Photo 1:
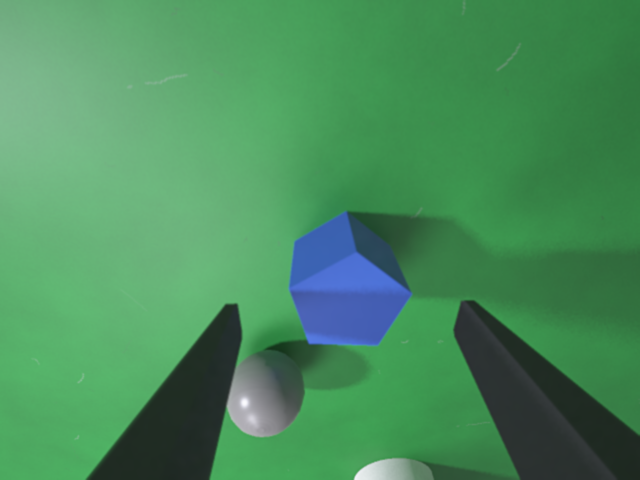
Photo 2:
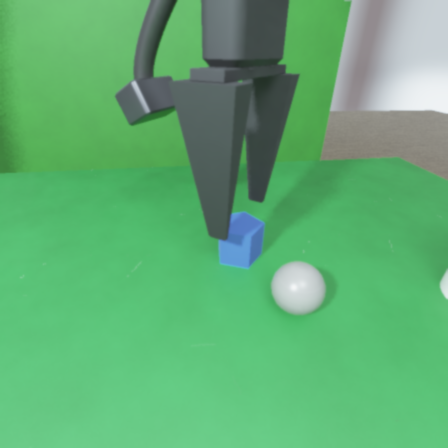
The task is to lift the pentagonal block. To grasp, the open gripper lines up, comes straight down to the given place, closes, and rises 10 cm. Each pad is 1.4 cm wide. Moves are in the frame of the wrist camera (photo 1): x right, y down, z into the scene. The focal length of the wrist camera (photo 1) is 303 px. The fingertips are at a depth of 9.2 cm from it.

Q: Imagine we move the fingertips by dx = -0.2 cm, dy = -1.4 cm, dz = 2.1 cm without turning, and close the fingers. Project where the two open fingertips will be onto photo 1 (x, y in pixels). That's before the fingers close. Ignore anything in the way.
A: (248, 267) and (425, 265)

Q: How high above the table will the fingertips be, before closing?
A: 1.2 cm

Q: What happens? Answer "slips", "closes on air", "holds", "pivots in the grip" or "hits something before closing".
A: holds

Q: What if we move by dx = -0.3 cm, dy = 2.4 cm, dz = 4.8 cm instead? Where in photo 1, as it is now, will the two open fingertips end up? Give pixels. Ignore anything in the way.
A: (261, 342) and (403, 340)

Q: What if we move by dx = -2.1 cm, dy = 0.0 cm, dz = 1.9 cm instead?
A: (195, 305) and (375, 302)

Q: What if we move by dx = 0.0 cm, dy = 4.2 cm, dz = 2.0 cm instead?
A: (254, 417) and (432, 414)

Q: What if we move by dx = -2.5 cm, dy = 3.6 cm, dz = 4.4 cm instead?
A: (211, 374) and (357, 371)

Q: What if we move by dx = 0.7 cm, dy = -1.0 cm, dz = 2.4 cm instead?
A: (274, 275) and (445, 273)
